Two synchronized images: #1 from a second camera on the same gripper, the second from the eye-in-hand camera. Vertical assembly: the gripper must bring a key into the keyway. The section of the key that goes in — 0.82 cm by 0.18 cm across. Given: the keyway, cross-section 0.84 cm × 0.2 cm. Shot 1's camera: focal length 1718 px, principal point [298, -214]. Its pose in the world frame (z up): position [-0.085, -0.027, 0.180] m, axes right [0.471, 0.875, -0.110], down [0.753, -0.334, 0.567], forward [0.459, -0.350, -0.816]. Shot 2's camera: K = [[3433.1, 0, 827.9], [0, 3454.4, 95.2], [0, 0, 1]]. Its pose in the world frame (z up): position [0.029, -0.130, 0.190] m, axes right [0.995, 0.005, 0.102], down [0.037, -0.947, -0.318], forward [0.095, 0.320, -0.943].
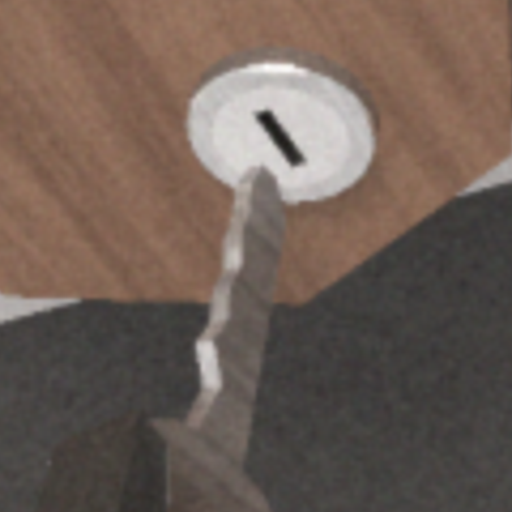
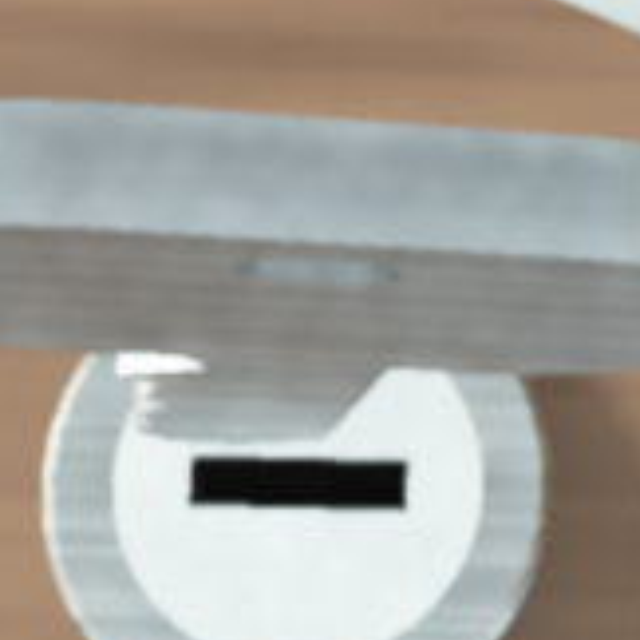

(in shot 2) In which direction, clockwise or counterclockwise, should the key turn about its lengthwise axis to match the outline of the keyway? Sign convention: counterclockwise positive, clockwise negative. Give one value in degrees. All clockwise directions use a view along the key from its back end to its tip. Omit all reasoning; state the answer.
0
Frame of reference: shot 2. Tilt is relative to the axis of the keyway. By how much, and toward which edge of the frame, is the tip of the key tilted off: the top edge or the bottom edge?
7° toward the top edge
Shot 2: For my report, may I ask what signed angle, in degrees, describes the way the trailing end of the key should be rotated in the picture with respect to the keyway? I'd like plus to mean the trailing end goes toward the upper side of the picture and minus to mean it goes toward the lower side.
+7°
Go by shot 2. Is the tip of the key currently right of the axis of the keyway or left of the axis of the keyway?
left
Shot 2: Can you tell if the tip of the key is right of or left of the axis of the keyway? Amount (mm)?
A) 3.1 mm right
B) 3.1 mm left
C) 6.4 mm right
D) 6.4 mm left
B
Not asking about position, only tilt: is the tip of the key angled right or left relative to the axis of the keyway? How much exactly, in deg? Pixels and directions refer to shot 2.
left, 8°
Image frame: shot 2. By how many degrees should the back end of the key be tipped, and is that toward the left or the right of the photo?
8°, toward the left.
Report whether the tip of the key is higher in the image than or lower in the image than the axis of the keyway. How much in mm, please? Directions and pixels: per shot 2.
higher, 0.7 mm
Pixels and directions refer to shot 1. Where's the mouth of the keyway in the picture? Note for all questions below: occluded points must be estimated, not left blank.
[280, 138]
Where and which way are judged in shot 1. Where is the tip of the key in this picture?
[262, 172]
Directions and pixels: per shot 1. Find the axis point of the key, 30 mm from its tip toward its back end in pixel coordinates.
[204, 474]
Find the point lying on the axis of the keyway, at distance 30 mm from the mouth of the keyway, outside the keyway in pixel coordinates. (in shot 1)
[240, 389]
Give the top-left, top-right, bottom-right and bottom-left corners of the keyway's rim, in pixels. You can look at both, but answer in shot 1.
[252, 113], [269, 108], [308, 162], [291, 167]
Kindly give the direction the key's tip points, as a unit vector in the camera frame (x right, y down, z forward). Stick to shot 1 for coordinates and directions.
[0.15, -0.70, 0.70]
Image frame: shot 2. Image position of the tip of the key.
[206, 418]
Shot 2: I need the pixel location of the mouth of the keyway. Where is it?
[298, 483]
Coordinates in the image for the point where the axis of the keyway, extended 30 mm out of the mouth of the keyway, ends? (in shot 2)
[255, 273]
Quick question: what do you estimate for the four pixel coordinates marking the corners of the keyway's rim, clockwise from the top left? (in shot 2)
[191, 454], [408, 460], [406, 512], [187, 506]
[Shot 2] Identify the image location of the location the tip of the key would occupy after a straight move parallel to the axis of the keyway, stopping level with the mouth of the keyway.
[219, 463]
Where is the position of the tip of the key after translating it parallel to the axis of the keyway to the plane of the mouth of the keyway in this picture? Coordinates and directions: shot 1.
[272, 116]
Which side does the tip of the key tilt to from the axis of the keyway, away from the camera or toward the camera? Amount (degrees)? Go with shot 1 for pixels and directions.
toward, 10°
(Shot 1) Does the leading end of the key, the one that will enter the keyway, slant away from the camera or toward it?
toward
